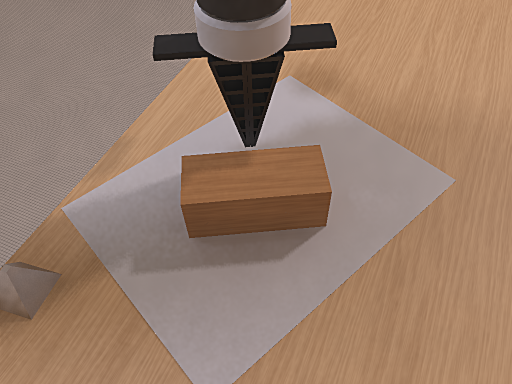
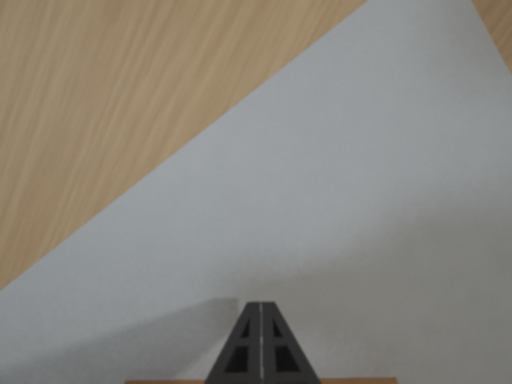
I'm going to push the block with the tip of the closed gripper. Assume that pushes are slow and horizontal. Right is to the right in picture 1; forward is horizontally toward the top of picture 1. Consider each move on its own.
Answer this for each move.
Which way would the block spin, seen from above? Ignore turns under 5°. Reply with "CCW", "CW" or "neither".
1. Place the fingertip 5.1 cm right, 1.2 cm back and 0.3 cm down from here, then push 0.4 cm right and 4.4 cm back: CW
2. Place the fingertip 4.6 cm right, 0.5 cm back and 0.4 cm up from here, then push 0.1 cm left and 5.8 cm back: CW
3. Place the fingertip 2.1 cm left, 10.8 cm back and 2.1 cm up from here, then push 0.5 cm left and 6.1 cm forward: CW
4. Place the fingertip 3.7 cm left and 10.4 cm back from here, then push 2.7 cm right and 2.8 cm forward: CW
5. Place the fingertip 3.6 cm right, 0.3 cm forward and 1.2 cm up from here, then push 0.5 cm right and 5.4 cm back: CW
